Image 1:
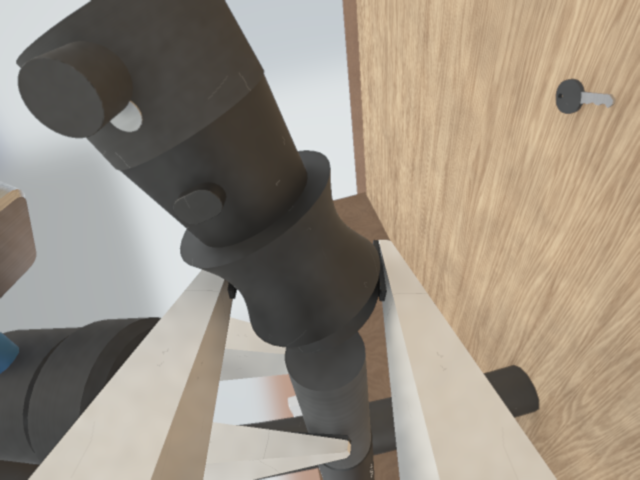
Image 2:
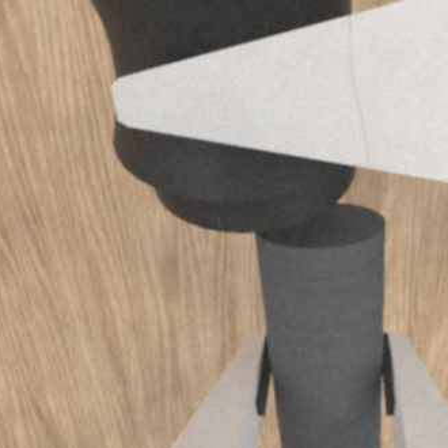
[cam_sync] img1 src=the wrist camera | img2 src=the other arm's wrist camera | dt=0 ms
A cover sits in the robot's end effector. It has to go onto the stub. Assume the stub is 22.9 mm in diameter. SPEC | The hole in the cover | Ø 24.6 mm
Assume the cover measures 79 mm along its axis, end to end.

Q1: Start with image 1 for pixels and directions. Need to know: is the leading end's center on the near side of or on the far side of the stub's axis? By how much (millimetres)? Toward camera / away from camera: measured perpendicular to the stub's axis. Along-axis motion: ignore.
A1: Far side, 10 mm
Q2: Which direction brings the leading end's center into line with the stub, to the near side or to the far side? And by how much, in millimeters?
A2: Near side, 10 mm
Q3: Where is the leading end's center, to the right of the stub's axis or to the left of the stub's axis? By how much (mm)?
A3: Right, 3 mm
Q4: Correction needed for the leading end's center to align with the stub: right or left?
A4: Left
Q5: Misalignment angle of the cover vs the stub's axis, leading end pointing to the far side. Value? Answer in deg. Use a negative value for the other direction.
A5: -5.5
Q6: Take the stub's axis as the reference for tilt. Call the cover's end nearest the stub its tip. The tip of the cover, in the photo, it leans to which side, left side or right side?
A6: right
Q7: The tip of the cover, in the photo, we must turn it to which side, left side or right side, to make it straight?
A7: left
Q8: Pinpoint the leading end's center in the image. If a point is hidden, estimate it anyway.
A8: (324, 301)
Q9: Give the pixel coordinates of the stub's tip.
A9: (324, 351)
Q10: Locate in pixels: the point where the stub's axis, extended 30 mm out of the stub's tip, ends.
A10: (310, 280)
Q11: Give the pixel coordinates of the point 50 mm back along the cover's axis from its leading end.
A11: (219, 156)
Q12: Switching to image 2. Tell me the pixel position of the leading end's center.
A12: (255, 167)
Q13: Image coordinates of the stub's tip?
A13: (319, 222)
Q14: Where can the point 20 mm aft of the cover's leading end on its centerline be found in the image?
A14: (234, 36)
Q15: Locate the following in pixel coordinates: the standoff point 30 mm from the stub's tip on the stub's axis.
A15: (309, 21)
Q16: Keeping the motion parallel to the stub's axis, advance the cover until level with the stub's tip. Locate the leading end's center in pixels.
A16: (262, 225)
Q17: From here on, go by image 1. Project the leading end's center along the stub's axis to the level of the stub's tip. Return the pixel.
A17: (328, 322)
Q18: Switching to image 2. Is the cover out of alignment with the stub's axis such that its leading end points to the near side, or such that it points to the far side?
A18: Far side
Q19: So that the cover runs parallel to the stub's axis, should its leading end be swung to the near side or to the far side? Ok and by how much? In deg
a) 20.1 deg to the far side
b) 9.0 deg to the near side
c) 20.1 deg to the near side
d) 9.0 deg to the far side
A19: c
